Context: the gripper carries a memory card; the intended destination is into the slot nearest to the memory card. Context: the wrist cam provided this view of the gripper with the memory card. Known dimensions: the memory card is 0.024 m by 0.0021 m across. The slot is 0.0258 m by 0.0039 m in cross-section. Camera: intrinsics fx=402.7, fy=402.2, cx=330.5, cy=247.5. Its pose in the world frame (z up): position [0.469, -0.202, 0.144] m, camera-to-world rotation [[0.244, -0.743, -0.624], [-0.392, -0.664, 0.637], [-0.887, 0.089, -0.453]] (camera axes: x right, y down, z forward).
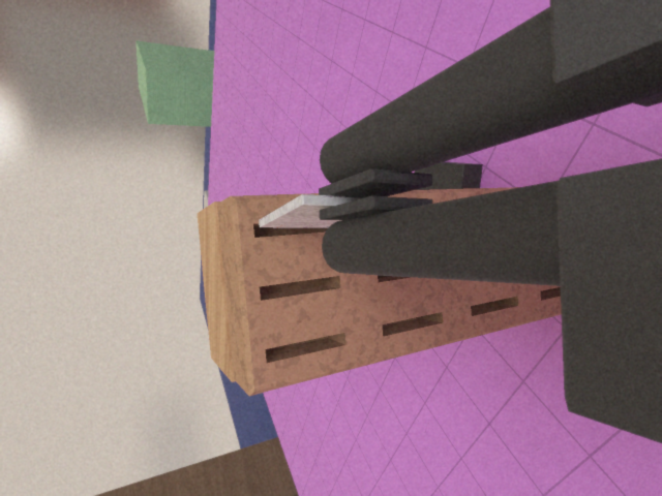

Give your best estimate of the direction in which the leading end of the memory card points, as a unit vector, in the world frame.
[-0.74, 0.67, -0.01]
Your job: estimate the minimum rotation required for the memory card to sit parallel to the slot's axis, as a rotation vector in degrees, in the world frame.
[0, 0, -4]
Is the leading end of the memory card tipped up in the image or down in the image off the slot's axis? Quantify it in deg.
4 deg down
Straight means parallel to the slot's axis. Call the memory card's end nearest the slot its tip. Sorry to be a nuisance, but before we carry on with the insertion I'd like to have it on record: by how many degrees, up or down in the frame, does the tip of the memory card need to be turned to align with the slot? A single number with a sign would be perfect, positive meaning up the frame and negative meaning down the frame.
+4°
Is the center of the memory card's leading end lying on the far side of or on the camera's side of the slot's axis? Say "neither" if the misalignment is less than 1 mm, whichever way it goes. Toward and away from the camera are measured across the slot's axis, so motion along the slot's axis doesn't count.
neither
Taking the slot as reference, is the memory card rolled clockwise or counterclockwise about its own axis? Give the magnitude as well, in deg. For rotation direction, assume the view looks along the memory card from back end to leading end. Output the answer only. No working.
4 deg clockwise
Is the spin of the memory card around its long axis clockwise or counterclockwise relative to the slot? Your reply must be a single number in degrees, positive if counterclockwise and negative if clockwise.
-4
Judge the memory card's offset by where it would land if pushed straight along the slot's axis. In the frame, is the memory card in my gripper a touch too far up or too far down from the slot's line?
up
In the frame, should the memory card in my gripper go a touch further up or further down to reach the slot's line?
down
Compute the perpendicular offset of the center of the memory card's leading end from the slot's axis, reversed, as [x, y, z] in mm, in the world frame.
[-0.6, -0.5, -0.3]
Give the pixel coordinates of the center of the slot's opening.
[296, 227]
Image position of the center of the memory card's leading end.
[299, 224]
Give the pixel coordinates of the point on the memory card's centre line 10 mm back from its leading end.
[313, 218]
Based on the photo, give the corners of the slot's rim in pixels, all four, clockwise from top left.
[253, 223], [334, 218], [335, 231], [254, 237]
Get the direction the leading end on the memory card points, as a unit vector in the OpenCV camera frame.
[-0.44, 0.10, 0.89]
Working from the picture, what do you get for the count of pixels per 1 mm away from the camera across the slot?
3.1
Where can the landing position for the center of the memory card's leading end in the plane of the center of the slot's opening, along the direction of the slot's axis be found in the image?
[295, 225]
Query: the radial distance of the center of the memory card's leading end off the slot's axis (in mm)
1
